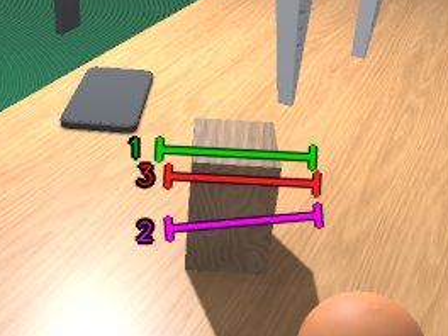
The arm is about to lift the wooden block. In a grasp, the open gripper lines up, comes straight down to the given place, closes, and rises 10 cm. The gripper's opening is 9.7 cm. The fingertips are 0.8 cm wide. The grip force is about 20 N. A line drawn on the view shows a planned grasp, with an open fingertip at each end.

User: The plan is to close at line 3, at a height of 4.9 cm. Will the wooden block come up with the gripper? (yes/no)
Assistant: yes
